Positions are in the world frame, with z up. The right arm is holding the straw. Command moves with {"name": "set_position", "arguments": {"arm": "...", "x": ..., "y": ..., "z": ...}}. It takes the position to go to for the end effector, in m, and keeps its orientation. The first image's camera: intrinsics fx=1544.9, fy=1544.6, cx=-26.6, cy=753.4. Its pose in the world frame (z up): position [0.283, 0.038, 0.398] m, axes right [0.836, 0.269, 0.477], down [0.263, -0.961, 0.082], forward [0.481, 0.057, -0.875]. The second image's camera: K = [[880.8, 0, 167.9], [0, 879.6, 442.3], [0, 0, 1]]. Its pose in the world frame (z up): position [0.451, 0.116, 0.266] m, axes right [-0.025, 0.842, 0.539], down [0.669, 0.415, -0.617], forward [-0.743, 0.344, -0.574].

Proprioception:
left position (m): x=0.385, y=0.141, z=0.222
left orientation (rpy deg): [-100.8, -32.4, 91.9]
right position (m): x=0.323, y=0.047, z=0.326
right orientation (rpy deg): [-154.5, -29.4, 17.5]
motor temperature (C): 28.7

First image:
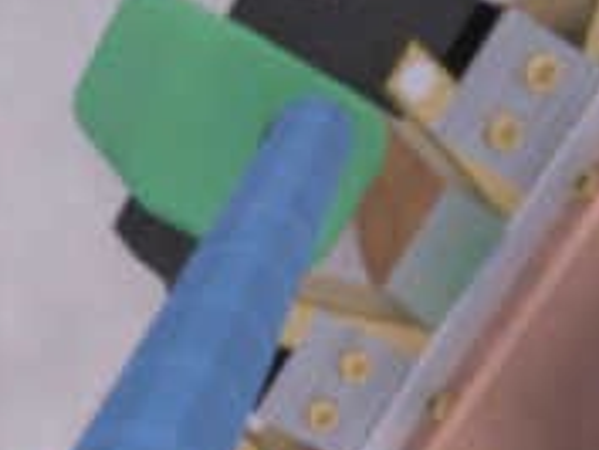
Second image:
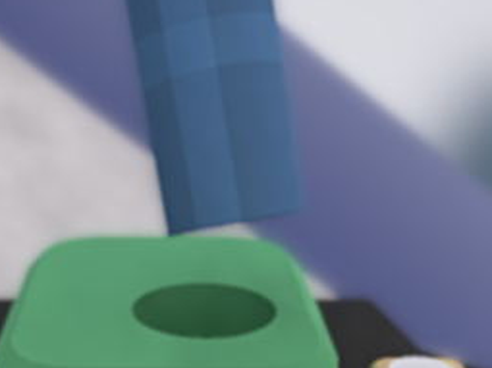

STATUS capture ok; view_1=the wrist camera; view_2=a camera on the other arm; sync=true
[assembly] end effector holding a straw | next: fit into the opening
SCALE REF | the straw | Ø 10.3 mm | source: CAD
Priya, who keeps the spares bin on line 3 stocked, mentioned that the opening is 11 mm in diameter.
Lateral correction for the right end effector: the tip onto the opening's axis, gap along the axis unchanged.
{"name": "set_position", "arguments": {"arm": "right", "x": 0.324, "y": 0.045, "z": 0.325}}
